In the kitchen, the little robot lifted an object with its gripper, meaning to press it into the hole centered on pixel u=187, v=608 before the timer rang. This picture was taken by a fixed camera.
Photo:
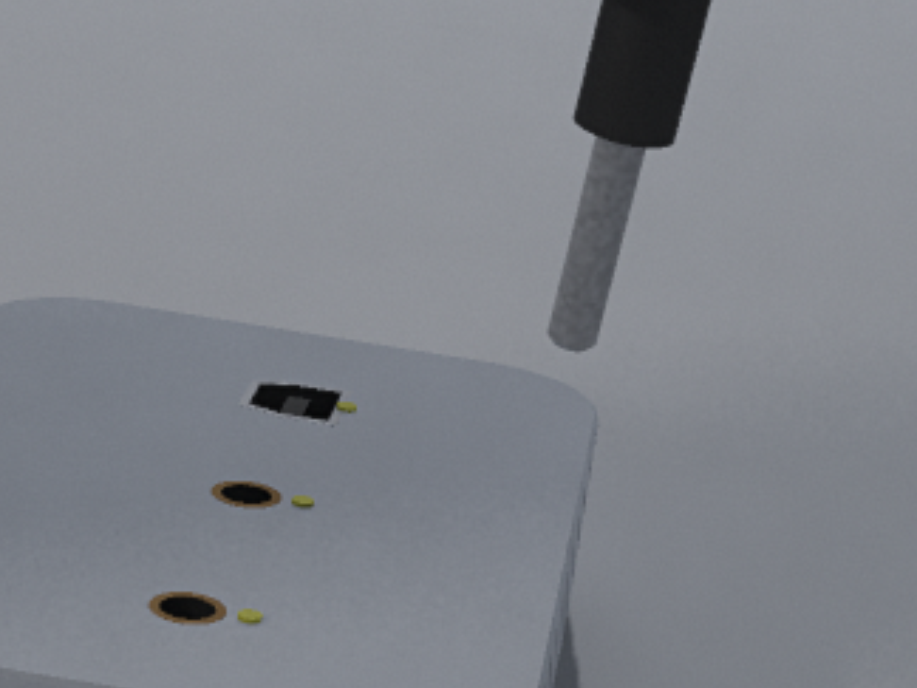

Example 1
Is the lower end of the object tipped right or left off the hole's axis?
left
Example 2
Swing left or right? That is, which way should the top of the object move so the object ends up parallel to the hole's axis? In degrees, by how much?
5° left
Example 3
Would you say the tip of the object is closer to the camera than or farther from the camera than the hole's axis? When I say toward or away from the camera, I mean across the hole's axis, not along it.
farther
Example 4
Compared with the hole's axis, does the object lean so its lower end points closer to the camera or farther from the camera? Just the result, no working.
farther
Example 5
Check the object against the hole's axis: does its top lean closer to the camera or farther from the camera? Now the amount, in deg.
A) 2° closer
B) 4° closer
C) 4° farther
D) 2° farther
B
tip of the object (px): [570, 344]
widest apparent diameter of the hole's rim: 57 px
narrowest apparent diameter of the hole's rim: 23 px
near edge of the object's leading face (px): [570, 351]
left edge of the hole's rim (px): [159, 604]
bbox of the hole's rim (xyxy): [159, 596, 216, 620]
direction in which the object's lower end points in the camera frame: [-0.20, 0.86, 0.48]
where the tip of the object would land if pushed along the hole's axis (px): [526, 624]
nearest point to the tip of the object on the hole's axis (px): [216, 320]
